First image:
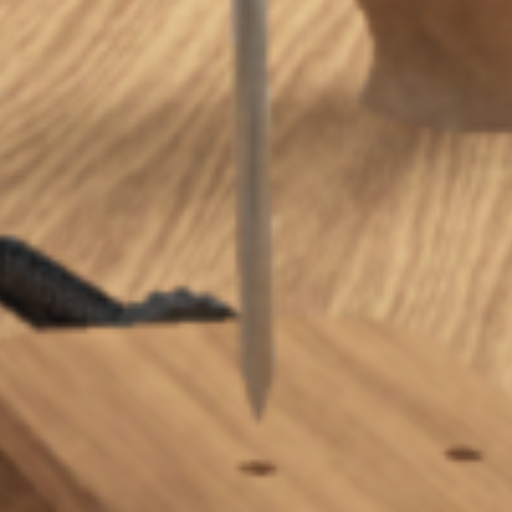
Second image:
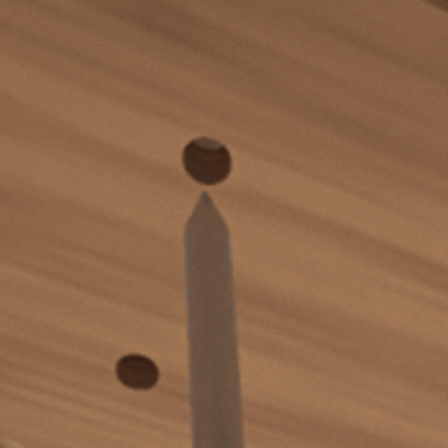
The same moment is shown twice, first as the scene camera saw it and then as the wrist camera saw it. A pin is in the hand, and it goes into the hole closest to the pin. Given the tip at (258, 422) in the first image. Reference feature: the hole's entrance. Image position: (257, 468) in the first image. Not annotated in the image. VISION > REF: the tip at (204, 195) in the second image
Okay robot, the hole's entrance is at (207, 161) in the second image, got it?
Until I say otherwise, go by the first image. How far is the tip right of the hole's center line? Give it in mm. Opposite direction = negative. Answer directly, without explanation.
-0.1
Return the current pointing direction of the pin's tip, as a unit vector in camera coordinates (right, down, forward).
[0.03, 0.98, 0.18]
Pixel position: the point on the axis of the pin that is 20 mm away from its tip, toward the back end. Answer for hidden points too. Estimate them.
(253, 194)
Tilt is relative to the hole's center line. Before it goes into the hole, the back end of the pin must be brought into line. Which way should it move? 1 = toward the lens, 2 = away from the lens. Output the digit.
1
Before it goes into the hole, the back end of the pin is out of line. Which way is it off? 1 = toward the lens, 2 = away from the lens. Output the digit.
2
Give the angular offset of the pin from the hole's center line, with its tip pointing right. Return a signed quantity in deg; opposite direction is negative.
+3.7
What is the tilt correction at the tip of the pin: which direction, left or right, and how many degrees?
Left, 3.7°
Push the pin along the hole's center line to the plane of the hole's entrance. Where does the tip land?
(256, 468)
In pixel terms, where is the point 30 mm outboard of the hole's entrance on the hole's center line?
(272, 127)
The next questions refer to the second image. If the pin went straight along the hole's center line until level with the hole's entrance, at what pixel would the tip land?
(206, 159)
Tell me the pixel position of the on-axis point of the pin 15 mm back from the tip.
(212, 331)
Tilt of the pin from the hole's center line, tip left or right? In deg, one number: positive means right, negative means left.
-3.5
